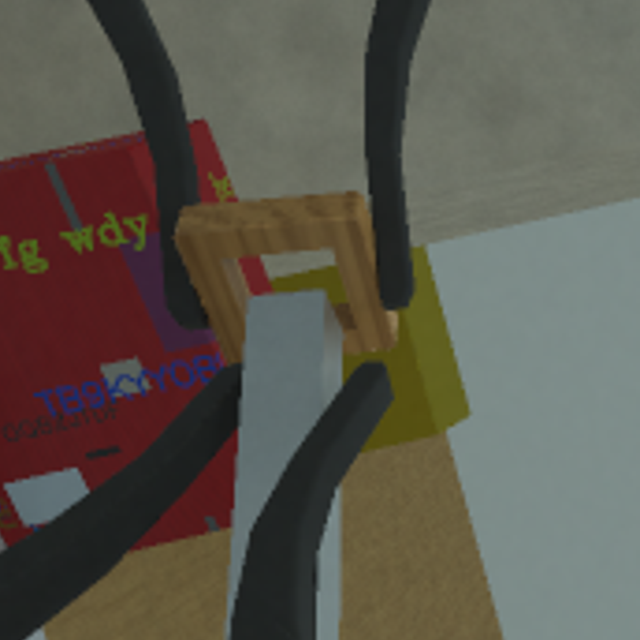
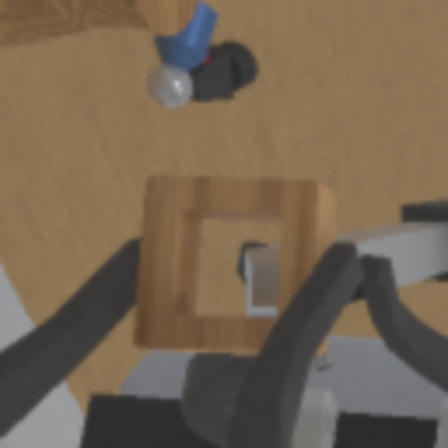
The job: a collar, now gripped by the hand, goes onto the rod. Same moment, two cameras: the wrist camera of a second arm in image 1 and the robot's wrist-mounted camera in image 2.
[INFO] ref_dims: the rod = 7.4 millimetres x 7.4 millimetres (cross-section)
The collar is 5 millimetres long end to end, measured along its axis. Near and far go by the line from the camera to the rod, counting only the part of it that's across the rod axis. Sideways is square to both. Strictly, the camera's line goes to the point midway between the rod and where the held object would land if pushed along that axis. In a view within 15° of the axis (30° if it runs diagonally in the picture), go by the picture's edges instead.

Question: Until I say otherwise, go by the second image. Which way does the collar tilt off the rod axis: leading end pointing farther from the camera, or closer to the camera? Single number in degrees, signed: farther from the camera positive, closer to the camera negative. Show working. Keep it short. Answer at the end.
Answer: Leading end at (249, 270)
10 mm back along its center line: (202, 255)
If it were straight, that would be at (202, 280)
The difference has a component of 5.5 px closer to the camera
At about 9.78 px/mm, that's 5.5 / 9.78 = 0.6 mm
Its rear end leans asin(0.6 / 10) = 3° that way, so its leading end points farther from the camera
So: 3

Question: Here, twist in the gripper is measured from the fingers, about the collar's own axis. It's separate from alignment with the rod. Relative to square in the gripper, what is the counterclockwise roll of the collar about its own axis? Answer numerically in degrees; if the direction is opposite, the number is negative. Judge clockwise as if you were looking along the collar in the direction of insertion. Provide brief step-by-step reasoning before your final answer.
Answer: Across its leading end, its midline runs from (243, 354) to (255, 188)
Square in the fingers, that would run from (243, 354) to (255, 188)
So it's rolled about 0°
So: 0

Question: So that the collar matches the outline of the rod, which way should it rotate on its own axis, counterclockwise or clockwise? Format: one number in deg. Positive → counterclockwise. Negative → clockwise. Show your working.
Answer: Across its leading end, its midline runs from (243, 354) to (255, 188)
Matched to the rod, that would run from (243, 354) to (255, 188)
So it's rolled about 0°
So: 0

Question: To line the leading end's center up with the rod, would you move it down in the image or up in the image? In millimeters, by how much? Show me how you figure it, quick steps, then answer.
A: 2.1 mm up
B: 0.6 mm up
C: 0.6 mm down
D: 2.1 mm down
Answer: Leading end at (249, 270), rod at (274, 284)
Gap along the axis ≈ 3.2 mm
Pushed straight on, it lands at (262, 267)
Its miss has a component of 19.4 px up in the image
Scale that way ≈ 9.04 px/mm
Offset = 19.4 / 9.04 = 2.1 mm
So: D

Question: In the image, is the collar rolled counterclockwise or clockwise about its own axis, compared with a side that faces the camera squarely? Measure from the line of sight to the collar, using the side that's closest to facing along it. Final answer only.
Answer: counterclockwise
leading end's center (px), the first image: (291, 295)
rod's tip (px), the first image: (297, 306)
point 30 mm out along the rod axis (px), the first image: (305, 108)
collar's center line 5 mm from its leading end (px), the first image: (295, 268)
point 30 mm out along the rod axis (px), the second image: (118, 323)
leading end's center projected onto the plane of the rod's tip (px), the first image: (290, 318)

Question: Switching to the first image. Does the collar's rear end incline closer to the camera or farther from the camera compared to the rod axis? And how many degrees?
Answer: 14° farther

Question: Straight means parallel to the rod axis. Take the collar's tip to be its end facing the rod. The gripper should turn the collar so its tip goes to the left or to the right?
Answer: So the tip goes to the right.

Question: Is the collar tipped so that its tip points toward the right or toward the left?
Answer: Its tip points toward the left.
